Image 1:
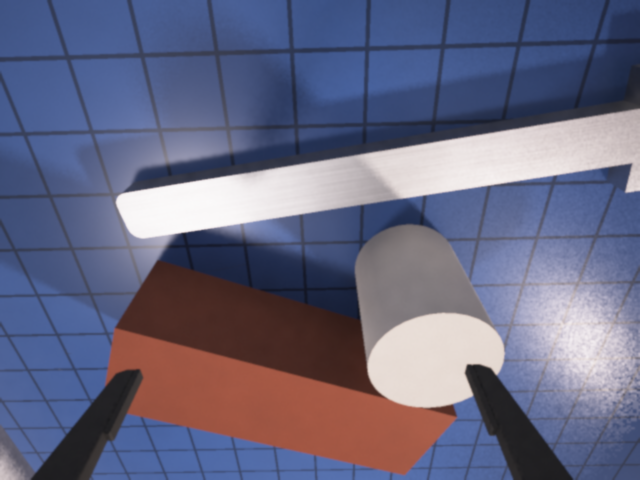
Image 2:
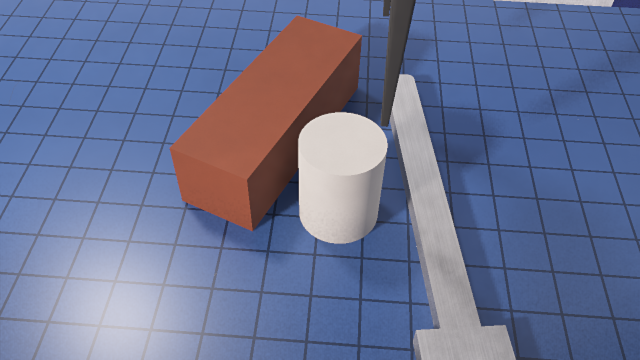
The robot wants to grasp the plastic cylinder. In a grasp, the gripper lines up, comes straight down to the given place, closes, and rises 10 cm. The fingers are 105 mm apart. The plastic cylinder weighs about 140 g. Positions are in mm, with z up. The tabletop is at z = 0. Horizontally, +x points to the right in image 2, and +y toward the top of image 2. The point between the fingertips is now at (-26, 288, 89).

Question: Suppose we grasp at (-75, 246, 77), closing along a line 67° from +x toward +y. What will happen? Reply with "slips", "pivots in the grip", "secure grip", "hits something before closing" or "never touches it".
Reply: never touches it
